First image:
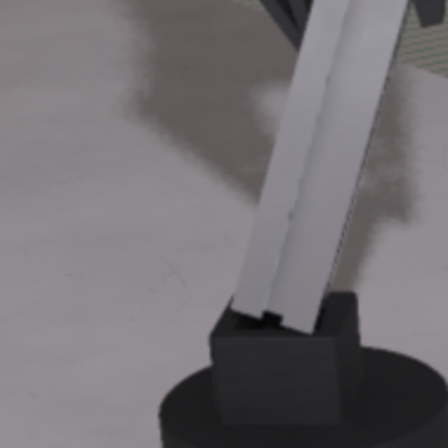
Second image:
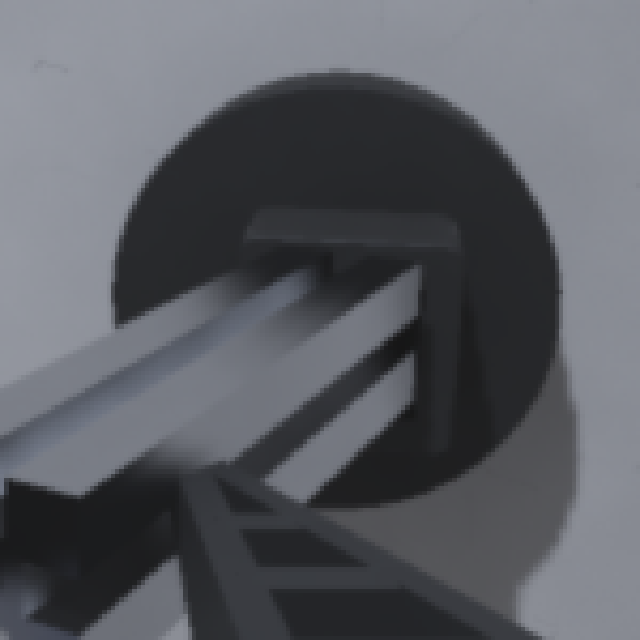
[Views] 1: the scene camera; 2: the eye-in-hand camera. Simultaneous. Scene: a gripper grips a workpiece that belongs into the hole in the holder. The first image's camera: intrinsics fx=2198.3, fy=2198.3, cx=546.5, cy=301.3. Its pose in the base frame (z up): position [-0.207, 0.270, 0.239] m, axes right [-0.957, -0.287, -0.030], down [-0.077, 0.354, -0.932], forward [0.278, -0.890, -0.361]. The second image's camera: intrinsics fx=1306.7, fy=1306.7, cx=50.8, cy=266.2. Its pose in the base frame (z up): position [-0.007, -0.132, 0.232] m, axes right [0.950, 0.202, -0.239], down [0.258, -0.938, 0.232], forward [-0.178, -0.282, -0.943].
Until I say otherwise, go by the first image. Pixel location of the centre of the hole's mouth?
(284, 313)
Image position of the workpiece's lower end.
(279, 306)
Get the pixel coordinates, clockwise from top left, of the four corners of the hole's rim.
(250, 297), (335, 298), (319, 330), (232, 329)
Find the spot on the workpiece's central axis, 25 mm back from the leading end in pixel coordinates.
(305, 212)
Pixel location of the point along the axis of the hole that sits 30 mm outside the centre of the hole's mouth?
(275, 196)
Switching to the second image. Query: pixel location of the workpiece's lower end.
(346, 321)
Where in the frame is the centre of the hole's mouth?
(345, 346)
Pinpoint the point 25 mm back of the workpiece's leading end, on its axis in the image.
(276, 370)
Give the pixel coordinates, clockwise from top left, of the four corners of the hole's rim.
(274, 271), (425, 280), (415, 421), (268, 409)
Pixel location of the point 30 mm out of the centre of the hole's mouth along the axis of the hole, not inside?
(338, 416)
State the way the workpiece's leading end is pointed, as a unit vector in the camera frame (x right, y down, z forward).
[0.54, -0.21, 0.82]
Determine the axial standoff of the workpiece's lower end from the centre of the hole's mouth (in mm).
3.8
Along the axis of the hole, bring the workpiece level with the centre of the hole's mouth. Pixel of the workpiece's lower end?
(347, 314)
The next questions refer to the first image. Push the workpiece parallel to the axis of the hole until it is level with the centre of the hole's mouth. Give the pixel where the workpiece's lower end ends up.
(280, 321)
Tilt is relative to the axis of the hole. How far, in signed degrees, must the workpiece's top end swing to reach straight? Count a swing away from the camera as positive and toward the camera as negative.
+4°
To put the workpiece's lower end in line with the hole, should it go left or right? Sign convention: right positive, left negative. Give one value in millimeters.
1.1
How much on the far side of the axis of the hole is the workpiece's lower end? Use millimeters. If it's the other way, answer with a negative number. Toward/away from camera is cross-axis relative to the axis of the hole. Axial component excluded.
-4.7
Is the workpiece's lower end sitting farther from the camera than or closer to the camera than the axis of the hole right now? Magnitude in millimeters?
4.7 mm closer
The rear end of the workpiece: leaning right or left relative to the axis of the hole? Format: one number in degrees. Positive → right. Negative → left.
18
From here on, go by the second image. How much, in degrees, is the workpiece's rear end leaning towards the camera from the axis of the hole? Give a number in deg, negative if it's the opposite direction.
-1
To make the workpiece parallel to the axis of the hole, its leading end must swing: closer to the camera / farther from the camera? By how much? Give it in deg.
1 degree farther
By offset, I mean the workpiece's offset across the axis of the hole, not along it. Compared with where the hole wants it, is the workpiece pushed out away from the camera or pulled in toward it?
Pulled in
